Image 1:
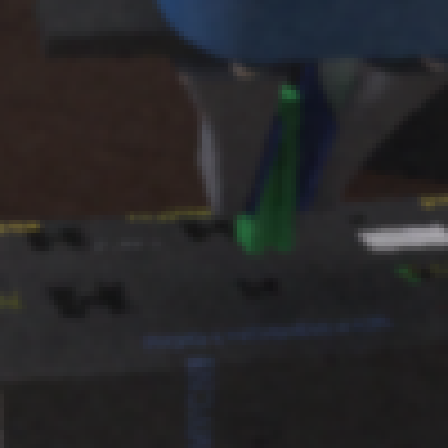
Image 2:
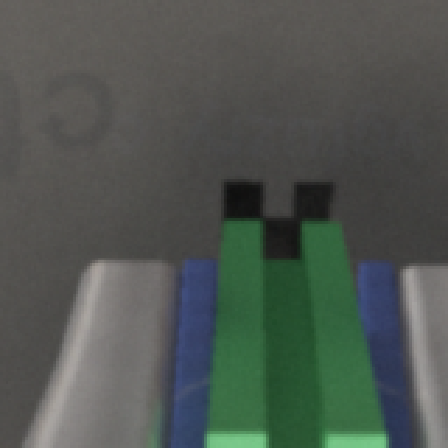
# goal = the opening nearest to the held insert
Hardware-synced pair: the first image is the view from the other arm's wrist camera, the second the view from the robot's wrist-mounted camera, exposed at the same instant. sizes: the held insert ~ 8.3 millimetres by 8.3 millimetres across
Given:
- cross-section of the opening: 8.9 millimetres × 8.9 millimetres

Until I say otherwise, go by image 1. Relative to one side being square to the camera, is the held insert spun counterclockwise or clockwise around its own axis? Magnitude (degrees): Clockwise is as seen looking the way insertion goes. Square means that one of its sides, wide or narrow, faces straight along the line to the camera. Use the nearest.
Hard to tell from this view: probably between 13° counterclockwise and 62° counterclockwise. I'd look again from closer, or from another side.

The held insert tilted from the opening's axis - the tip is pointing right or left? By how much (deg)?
0°

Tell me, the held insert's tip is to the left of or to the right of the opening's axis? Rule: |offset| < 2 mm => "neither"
neither

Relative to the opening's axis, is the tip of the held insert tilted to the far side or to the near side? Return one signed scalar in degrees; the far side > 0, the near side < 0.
0
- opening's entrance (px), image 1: (262, 287)
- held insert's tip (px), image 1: (264, 244)
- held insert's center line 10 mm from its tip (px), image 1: (267, 196)
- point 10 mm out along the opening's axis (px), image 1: (264, 240)
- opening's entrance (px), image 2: (277, 239)
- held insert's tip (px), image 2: (280, 281)
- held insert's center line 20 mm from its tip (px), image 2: (288, 415)
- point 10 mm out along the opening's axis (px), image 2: (280, 285)
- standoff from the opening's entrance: 9 mm
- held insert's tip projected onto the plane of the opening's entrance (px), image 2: (278, 239)
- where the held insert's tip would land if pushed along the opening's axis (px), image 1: (262, 287)
